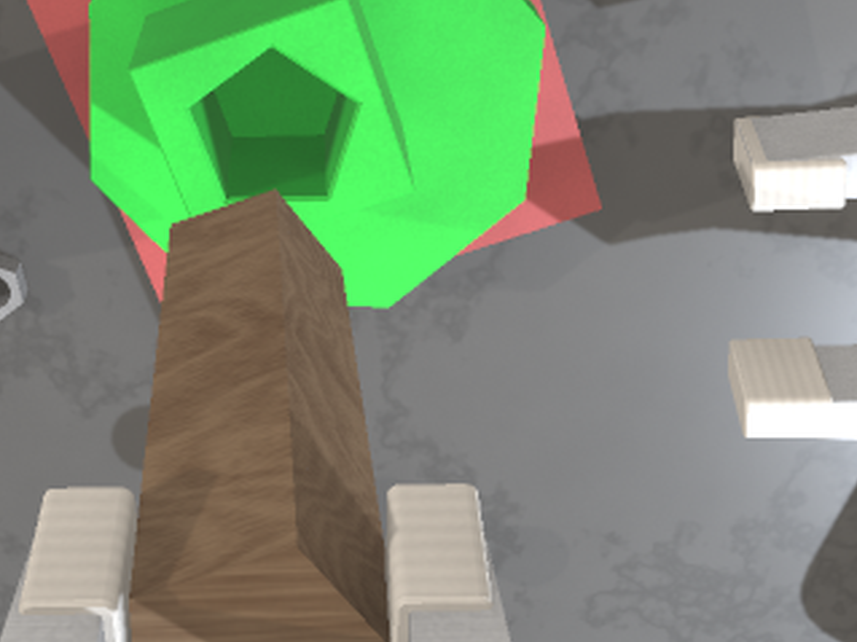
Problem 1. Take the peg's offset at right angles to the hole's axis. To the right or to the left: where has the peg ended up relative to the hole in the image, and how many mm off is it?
To the left, 3.0 mm

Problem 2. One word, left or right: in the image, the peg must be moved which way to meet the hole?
right

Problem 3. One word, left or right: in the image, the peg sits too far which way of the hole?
left

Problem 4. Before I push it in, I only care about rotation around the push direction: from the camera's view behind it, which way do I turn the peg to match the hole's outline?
Counterclockwise

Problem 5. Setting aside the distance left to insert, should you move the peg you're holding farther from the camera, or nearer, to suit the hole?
Nearer

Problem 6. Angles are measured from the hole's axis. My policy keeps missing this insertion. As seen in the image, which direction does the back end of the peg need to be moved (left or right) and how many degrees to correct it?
Left, 2 degrees
